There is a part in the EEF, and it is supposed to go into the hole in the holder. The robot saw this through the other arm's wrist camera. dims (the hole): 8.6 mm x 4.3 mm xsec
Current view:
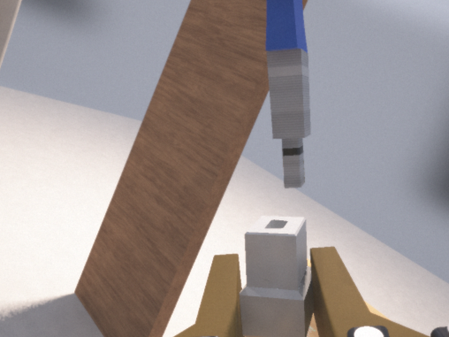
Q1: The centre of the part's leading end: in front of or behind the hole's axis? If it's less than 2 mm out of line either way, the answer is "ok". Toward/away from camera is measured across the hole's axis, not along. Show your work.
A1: Tip at x=295, y=185, hole at x=276, y=224
Gap along the axis ≈ 9.3 mm
Pushed straight in, it lands at x=296, y=225
Its miss has a component of 1.0 px toward the viewer
Scale that way ≈ 1.1 px/mm
Offset = 1.0 / 1.1 = 0.9 mm
=> ok

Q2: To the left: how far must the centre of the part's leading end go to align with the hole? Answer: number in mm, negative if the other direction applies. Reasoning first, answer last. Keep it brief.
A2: Tip at x=295, y=185, hole at x=276, y=224
Gap along the axis ≈ 9.3 mm
Pushed straight in, it lands at x=296, y=225
Its miss has a component of 19.5 px to the right
Scale that way ≈ 4.31 px/mm
Offset = 19.5 / 4.31 = 4.5 mm
=> 4.5

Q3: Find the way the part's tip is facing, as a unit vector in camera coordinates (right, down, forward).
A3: [0.06, 1.00, 0.04]

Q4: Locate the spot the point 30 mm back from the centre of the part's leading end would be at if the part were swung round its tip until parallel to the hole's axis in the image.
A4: x=291, y=54
